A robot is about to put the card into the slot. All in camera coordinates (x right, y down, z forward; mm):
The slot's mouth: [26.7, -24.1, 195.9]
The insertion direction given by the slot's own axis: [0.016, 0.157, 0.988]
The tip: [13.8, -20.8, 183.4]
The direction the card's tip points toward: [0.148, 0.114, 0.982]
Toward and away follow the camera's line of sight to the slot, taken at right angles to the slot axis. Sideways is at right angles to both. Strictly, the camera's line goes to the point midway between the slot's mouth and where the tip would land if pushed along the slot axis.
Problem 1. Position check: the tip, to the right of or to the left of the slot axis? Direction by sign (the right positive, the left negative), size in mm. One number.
-10.3
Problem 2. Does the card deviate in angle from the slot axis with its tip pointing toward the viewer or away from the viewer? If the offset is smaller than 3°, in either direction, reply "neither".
Away
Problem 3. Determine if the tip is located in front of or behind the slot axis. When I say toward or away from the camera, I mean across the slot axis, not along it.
In front
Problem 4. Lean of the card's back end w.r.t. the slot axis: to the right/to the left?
Left
